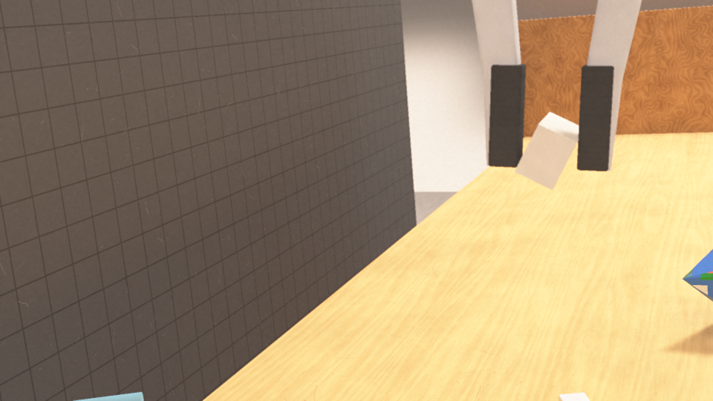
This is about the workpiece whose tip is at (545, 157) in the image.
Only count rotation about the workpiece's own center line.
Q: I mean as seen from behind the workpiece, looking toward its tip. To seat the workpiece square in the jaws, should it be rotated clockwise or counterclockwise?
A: Clockwise

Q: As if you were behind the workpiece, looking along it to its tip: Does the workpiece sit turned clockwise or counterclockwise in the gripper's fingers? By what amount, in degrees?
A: Counterclockwise, 24°
